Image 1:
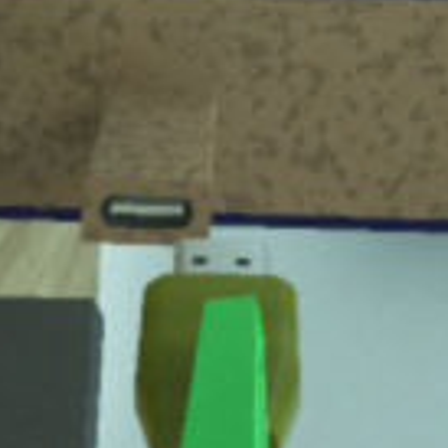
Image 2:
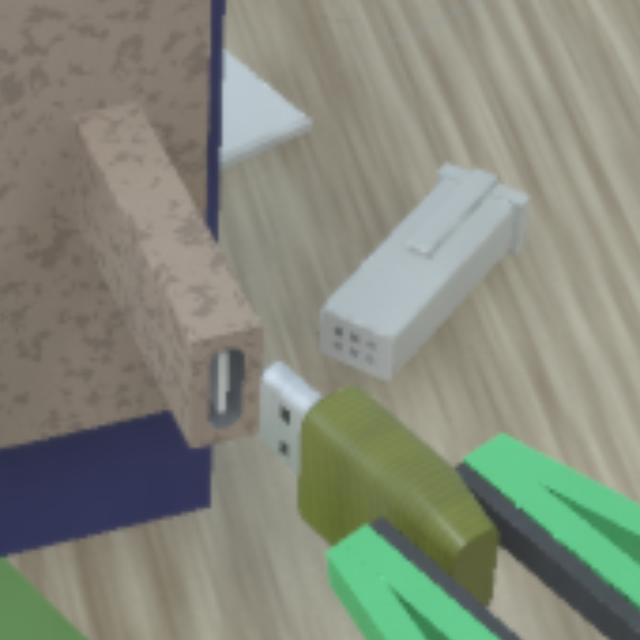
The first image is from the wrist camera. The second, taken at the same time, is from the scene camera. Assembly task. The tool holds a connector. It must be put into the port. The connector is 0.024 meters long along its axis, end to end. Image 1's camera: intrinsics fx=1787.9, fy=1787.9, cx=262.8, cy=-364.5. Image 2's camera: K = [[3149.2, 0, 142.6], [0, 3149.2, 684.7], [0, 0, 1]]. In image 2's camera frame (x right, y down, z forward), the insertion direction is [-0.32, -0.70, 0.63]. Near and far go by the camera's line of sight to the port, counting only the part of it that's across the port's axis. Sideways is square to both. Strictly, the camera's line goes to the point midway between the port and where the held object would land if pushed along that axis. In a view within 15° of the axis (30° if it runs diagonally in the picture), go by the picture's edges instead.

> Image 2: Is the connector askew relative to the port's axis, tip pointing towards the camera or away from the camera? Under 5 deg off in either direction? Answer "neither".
towards
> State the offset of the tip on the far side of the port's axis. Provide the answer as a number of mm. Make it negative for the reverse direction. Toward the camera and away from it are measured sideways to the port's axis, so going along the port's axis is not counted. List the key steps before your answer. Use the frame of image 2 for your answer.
Image 2: tip at (270, 401), port at (226, 388)
Image 1: tip at (222, 249), port at (146, 212)
Let g be the gap along the axis, d the offset away from image 2's camera, and s the offset to the right in image 2
s ≈ 2.6 mm
In image 2 it looks 2.5 mm out along the axis: 0.73 g + 0.69 d = 2.5
In image 1 it looks 7.0 mm across the axis (right is positive): -0.87 d + 0.49 s = 7.0
Solving: g = 9.6 mm, d = -6.6 mm
=> -6.6
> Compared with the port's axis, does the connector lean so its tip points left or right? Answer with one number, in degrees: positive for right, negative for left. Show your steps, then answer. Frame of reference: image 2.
Tip at (270, 401)
20 mm back along its center line: (437, 548)
If it were straight, that would be at (365, 576)
The difference has a component of 77.4 px right
At about 13.51 px/mm, that's 77.4 / 13.51 = 5.7 mm
Its tail end leans asin(5.7 / 20) = 17° that way, so its tip points left
=> -17
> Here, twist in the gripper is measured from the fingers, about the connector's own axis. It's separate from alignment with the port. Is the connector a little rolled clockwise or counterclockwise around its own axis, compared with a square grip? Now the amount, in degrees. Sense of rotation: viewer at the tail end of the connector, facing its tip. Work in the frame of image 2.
clockwise, 8 deg
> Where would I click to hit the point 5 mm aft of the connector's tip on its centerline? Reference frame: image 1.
(220, 286)
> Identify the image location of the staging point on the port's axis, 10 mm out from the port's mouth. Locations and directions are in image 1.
(140, 248)
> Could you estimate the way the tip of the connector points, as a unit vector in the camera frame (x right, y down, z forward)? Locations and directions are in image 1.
[0.00, -0.30, 0.95]
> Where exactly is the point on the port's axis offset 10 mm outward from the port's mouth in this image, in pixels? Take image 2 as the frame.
(269, 469)
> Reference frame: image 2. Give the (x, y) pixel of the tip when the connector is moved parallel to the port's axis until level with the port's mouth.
(228, 322)
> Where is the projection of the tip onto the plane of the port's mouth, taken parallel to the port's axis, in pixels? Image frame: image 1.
(222, 214)
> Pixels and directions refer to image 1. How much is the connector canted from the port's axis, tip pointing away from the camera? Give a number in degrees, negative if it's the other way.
-18
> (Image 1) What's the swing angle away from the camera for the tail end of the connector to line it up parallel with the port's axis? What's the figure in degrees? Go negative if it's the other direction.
-18
